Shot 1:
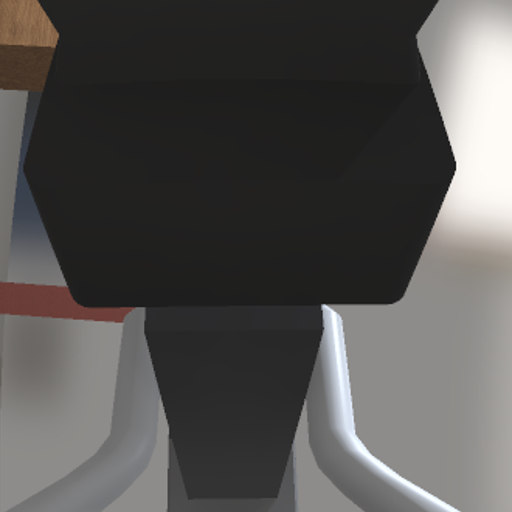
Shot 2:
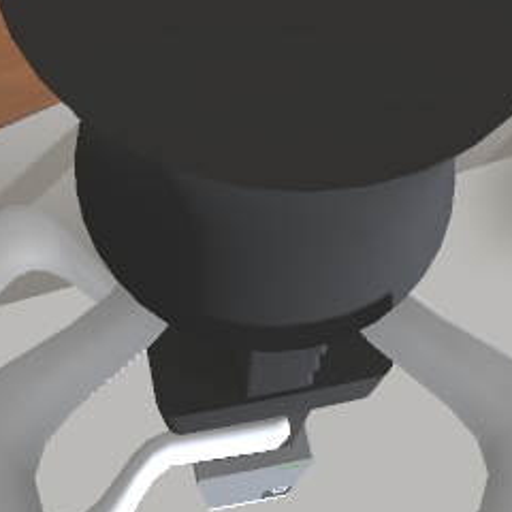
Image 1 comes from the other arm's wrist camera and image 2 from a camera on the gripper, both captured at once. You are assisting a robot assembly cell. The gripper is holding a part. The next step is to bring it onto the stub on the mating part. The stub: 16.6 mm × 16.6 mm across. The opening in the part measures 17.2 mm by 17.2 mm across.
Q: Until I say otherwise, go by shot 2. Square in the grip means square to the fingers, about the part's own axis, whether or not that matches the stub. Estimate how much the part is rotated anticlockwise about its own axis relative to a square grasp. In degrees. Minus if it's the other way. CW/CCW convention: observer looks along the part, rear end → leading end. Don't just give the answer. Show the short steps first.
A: Across its leading end, its midline runs from (150, 336) to (352, 297)
Square in the fingers, that would run from (148, 317) to (355, 316)
So it's rolled about 11° anticlockwise
So: +11
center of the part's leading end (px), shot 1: (236, 177)
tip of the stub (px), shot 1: (232, 255)
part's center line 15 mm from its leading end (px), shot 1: (237, 30)
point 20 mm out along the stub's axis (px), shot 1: (233, 101)
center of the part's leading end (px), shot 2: (252, 317)
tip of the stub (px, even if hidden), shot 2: (250, 338)
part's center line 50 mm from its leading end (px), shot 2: (267, 126)
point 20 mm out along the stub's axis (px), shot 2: (253, 295)
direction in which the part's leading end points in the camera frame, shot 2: [0.00, 0.44, 0.90]
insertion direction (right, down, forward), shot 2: [0.00, 0.44, 0.90]
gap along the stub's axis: 11.5 mm
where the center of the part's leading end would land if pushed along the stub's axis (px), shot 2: (250, 340)
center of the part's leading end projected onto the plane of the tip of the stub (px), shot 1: (235, 256)
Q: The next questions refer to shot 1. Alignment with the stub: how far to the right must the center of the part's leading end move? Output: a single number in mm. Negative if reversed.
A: -0.3
